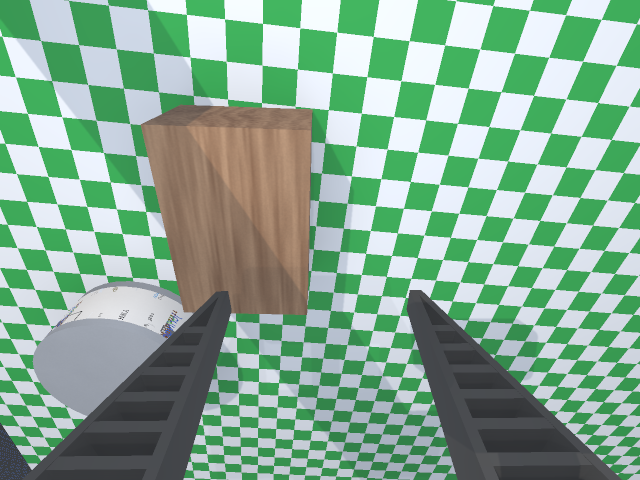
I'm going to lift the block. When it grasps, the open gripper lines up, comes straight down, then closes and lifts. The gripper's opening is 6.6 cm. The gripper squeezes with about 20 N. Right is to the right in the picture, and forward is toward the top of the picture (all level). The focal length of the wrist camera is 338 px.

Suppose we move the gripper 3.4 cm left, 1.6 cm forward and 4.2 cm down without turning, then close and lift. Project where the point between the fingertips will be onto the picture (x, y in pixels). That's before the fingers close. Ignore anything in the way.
[243, 212]

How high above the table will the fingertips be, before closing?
1.8 cm

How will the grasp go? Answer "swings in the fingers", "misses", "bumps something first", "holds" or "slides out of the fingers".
holds
